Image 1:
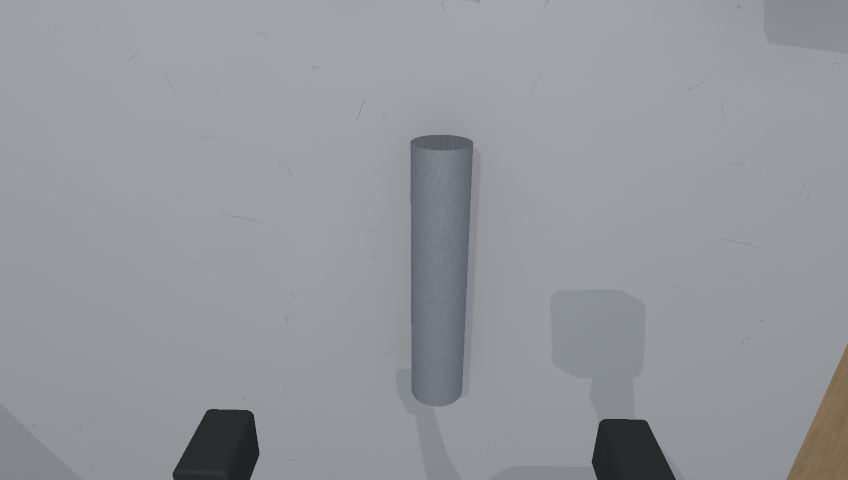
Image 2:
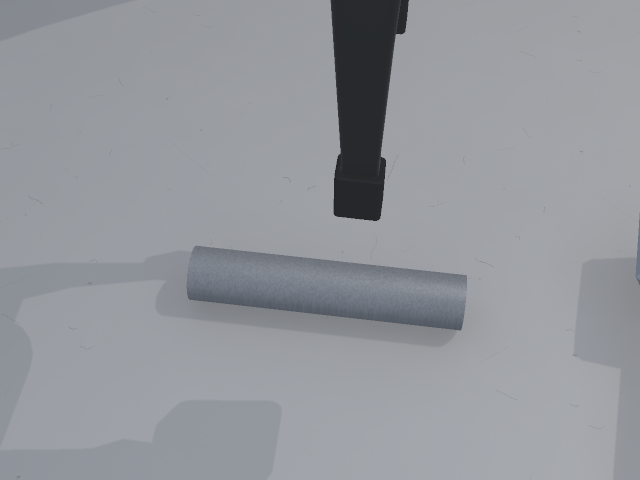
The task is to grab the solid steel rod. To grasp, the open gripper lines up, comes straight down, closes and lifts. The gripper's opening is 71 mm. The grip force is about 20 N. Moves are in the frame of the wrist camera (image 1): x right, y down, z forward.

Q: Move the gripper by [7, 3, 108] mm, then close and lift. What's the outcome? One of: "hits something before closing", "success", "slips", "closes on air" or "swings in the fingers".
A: success

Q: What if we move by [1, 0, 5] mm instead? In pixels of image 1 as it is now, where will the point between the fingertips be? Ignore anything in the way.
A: [428, 429]

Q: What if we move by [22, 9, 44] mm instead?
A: [501, 413]

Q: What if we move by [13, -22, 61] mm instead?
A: [466, 301]

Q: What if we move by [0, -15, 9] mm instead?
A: [425, 358]

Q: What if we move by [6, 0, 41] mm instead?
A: [446, 385]

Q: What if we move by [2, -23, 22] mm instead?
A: [431, 314]

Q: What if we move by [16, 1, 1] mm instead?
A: [501, 438]
